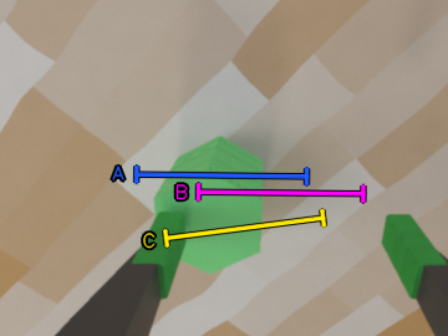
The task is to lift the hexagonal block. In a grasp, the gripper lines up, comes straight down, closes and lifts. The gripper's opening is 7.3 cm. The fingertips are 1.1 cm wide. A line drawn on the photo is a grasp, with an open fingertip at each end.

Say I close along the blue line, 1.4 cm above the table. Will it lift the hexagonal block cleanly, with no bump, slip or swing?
Yes
